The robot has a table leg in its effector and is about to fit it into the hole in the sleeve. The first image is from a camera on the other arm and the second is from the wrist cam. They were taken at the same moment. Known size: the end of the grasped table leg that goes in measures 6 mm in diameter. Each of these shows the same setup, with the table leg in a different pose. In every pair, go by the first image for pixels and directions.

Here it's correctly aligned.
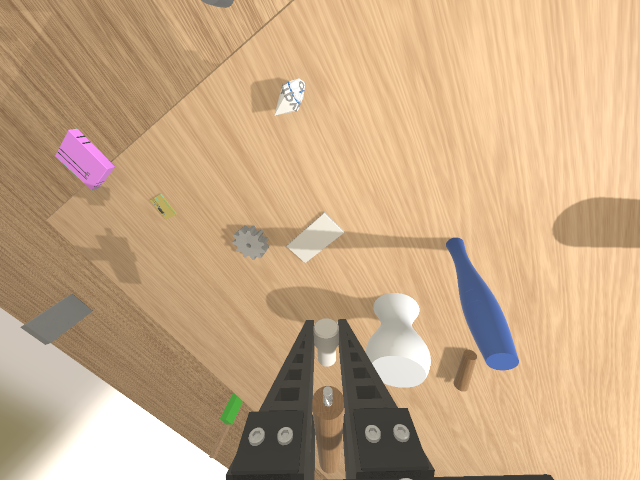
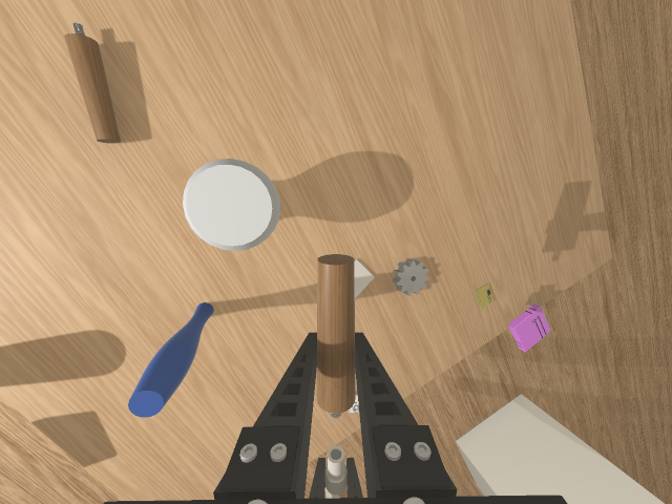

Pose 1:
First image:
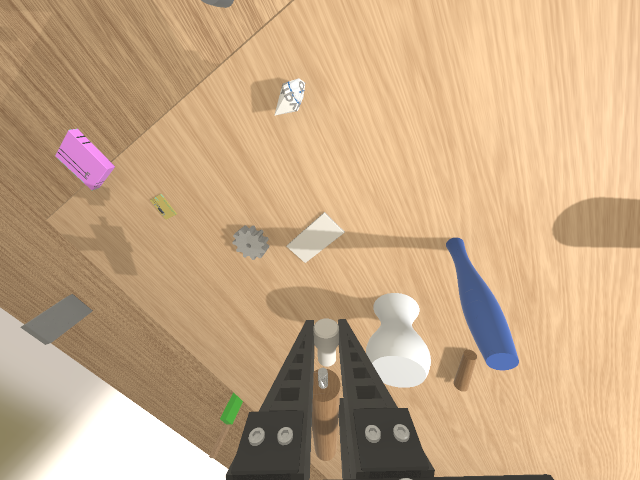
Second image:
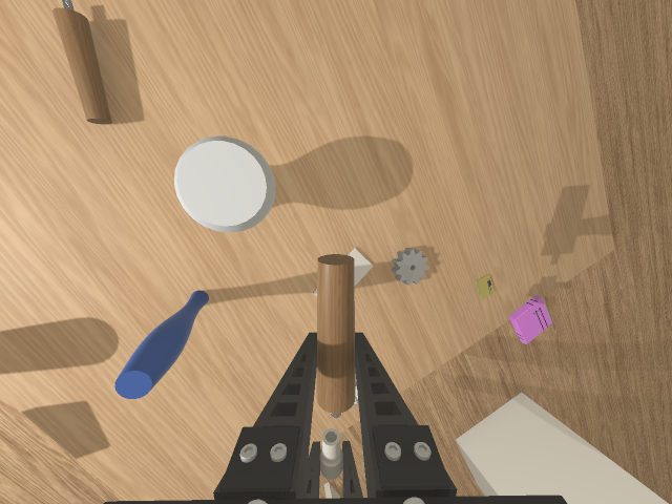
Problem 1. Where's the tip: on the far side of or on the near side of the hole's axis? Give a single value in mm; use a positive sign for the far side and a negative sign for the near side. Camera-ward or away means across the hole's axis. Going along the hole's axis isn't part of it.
+1.8
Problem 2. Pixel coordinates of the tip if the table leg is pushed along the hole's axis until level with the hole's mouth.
(322, 355)
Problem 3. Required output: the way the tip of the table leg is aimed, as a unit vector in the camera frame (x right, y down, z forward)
[-0.02, -0.88, -0.47]

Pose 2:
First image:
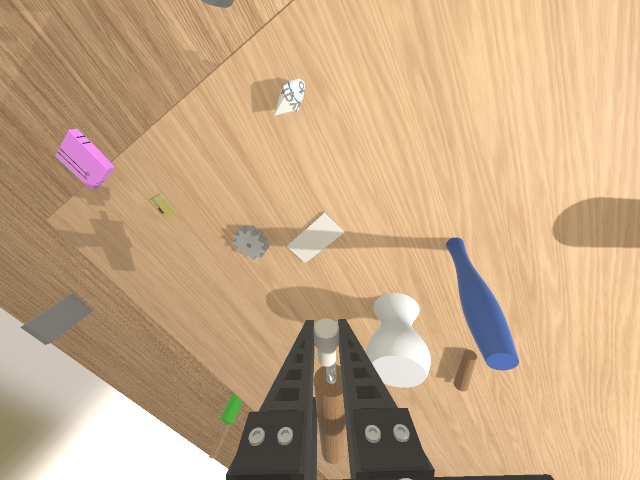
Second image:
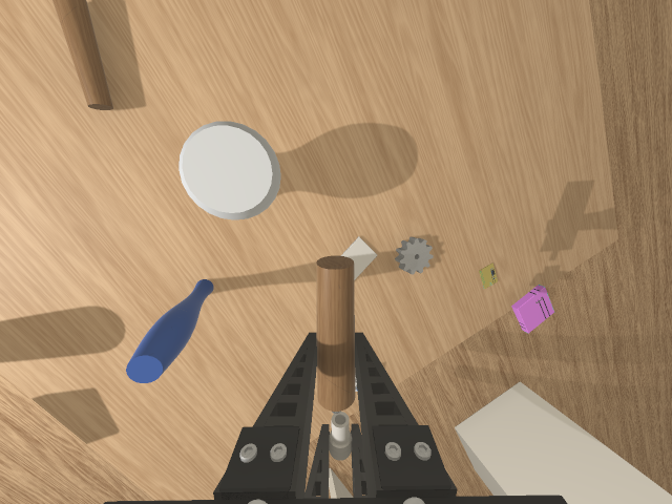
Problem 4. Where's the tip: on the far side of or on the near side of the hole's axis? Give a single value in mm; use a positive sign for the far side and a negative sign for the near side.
+0.2
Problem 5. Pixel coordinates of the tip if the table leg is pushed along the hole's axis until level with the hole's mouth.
(331, 357)
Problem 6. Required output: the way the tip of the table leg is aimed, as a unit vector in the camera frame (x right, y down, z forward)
[-0.03, -0.90, -0.43]

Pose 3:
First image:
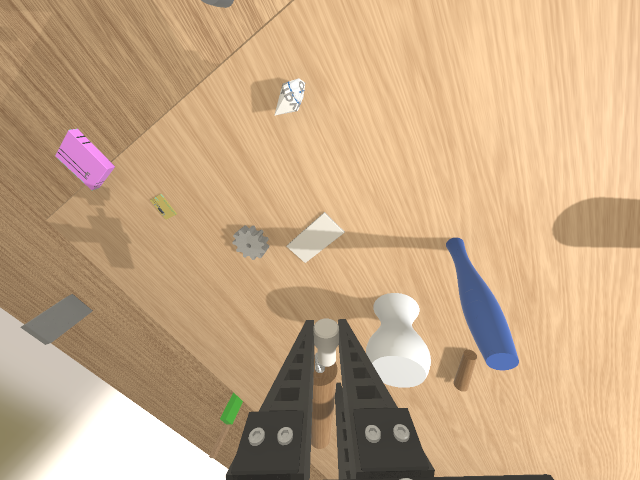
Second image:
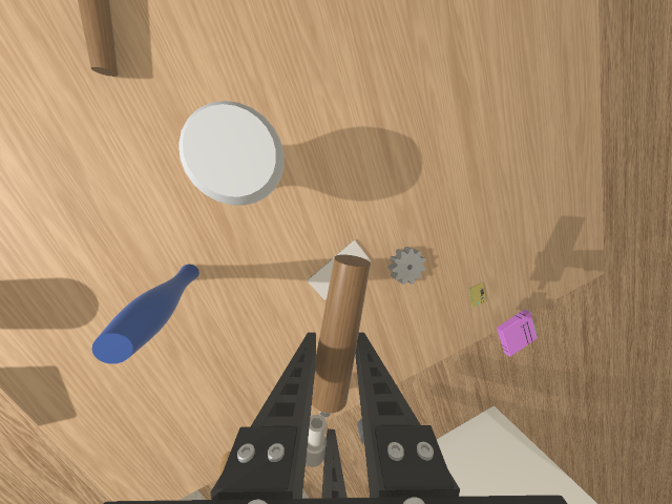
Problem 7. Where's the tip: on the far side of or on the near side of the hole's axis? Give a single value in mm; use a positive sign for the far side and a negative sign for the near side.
+4.0
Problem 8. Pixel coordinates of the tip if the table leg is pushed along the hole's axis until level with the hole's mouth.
(319, 352)
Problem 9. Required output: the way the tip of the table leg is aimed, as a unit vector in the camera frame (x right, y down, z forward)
[0.01, -0.88, -0.47]
